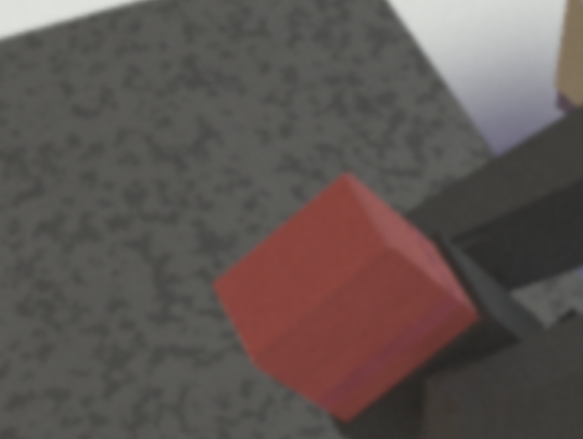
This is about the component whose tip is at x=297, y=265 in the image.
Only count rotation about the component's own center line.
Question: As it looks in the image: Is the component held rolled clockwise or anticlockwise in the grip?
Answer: Clockwise
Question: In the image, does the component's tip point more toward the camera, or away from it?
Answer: Toward
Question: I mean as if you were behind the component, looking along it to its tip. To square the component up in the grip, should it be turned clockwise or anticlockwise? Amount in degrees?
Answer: Clockwise, 9°
